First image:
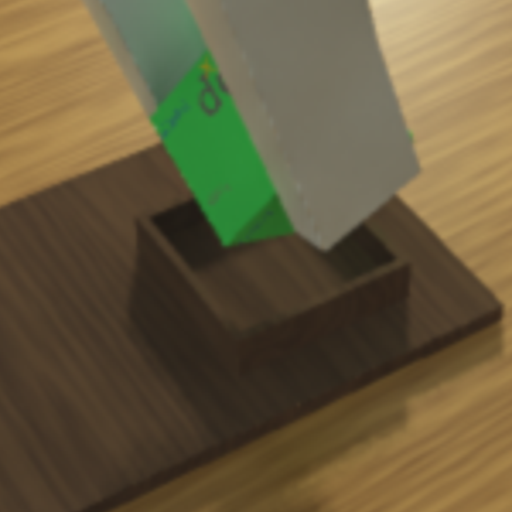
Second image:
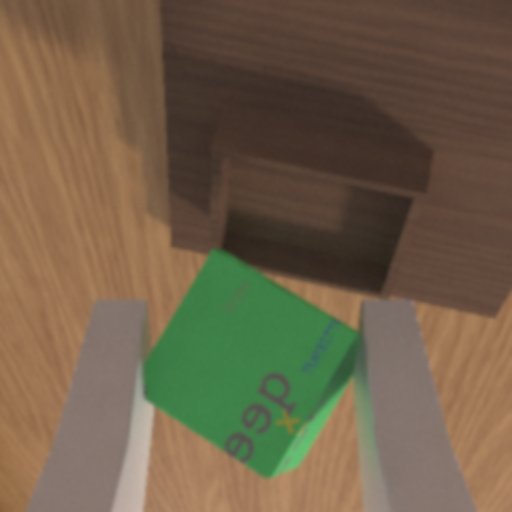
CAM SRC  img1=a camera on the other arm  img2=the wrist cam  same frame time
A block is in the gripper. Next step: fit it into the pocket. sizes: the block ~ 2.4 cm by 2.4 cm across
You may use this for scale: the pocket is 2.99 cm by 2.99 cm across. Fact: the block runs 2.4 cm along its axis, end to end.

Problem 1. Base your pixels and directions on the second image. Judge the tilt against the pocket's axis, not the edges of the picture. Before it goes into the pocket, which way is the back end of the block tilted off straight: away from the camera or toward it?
The back end is tilted 29° away from the camera.

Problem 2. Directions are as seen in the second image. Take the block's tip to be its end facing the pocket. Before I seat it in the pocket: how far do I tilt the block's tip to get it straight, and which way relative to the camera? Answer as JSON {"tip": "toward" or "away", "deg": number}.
{"tip": "away", "deg": 29}

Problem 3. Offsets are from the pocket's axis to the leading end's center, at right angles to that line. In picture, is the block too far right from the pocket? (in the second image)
Yes

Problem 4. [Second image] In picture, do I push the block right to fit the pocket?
No

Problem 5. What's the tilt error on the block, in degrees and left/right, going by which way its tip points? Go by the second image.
18° right

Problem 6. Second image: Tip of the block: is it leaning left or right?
Right.

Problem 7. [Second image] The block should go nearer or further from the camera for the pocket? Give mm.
Further, 5.6 mm.

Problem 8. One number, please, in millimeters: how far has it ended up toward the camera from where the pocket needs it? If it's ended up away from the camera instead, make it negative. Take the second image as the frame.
+5.6 mm

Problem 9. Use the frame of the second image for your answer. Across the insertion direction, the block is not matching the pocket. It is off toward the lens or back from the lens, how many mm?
Toward the lens, 5.6 mm.
